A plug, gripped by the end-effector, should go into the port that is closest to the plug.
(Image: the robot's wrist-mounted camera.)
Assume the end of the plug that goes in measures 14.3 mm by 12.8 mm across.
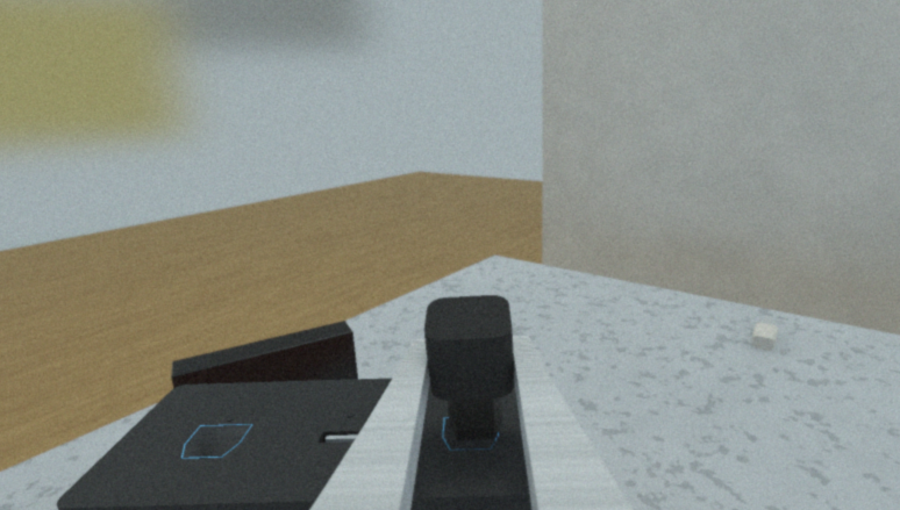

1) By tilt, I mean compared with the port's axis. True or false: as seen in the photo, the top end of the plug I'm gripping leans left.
True
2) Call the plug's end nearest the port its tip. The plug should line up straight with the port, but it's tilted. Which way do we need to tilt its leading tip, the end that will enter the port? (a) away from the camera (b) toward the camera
b
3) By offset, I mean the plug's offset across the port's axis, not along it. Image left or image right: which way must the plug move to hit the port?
Image left
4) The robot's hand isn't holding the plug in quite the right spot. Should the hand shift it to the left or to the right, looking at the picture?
It should shift it to the left.
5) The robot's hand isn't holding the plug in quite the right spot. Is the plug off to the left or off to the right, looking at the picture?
It's off to the right.
